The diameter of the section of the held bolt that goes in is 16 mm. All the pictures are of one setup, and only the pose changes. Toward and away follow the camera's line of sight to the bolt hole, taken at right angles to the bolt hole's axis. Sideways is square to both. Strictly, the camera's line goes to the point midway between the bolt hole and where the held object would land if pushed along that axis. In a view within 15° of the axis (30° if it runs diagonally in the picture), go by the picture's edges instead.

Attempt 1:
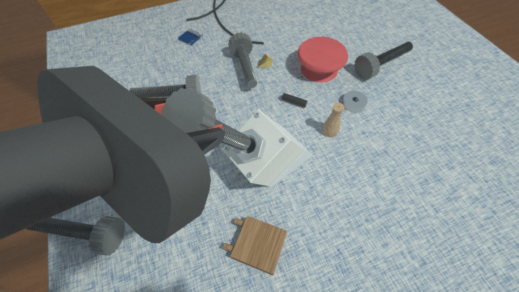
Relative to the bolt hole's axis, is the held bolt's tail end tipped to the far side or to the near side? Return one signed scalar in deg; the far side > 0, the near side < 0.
0

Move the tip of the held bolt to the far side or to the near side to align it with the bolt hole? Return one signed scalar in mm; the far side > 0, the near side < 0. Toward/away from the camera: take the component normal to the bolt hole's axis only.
0.1

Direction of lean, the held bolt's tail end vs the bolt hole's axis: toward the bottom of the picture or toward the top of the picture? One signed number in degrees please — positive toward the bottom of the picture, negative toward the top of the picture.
0

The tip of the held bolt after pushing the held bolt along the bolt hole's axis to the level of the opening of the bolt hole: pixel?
[247, 144]

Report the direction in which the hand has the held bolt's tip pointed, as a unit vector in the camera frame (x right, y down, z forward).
[0.39, 0.19, 0.90]

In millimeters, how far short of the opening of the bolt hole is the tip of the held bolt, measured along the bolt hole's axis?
9.0 mm

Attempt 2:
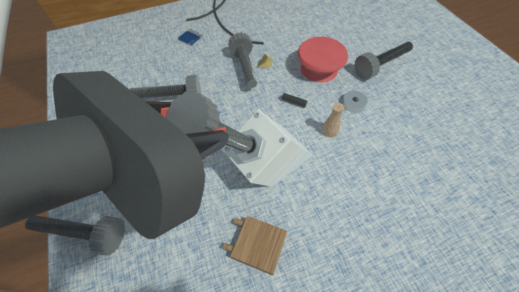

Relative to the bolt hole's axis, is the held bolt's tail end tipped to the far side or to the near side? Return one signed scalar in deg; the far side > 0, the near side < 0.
0

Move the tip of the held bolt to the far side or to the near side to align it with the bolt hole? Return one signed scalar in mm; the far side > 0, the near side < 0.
0.0

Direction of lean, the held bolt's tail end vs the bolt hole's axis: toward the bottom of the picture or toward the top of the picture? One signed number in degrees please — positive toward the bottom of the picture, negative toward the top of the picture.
0

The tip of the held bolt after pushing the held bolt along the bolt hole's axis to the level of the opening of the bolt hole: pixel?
[247, 144]

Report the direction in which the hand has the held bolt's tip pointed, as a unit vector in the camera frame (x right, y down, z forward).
[0.39, 0.20, 0.90]

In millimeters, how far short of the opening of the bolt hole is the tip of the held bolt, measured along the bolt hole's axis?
3.4 mm

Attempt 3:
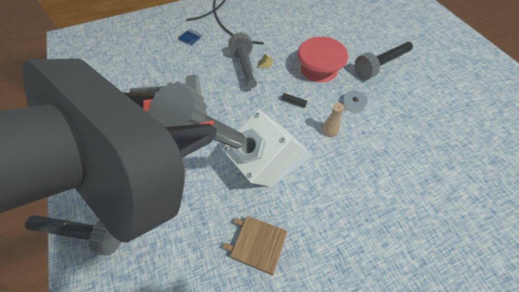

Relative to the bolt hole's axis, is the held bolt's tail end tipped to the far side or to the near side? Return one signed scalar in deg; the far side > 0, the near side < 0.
0

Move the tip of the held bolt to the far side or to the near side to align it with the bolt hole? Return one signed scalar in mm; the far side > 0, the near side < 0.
0.0

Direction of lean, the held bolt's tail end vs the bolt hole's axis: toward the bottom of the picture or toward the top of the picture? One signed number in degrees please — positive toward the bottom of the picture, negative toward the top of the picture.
0

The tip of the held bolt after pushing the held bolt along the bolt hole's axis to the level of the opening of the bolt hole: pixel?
[247, 144]

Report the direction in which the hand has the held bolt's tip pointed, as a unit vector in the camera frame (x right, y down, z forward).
[0.40, 0.20, 0.90]

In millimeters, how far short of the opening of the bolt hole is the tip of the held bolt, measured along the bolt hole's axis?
19.7 mm
